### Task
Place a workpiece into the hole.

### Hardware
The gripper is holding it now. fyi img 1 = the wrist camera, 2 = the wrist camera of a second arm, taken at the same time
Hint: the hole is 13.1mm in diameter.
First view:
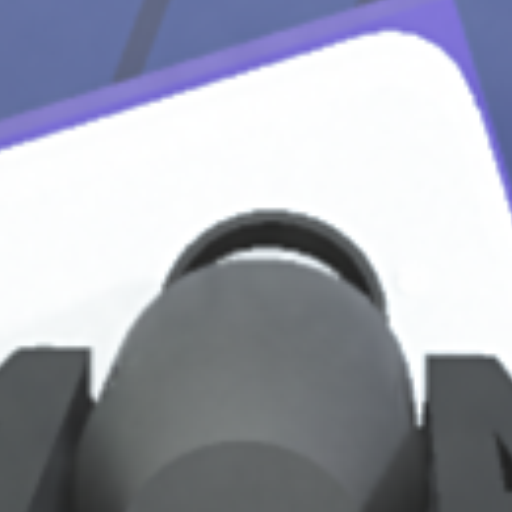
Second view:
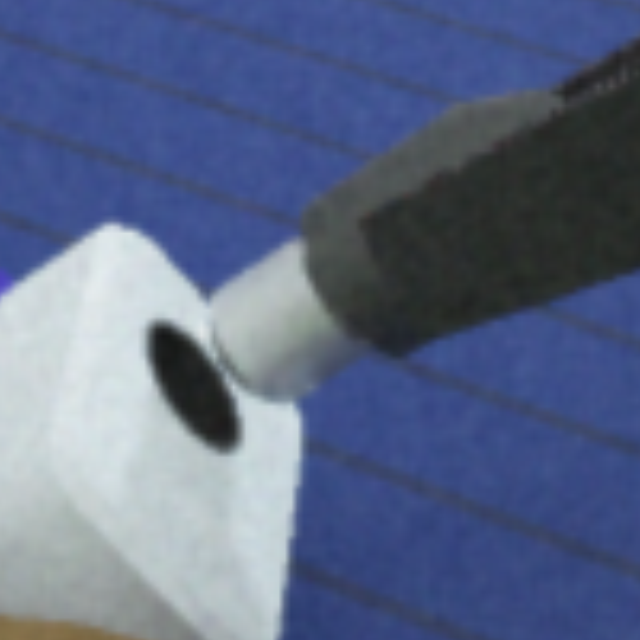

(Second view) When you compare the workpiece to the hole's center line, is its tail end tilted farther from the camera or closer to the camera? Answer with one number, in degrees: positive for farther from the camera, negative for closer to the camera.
1
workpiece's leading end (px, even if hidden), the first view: (269,344)
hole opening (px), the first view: (273,322)
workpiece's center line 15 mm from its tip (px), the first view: (260,413)
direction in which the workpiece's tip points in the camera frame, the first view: [-0.05, -0.20, 0.98]
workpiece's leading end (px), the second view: (238,357)
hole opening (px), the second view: (193,386)
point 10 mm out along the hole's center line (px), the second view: (276,332)
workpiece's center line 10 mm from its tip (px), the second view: (323,302)
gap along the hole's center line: 5 mm
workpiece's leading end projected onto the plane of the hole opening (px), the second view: (193,386)
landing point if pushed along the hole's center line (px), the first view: (272,323)

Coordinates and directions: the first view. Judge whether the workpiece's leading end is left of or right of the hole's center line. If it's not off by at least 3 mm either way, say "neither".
neither
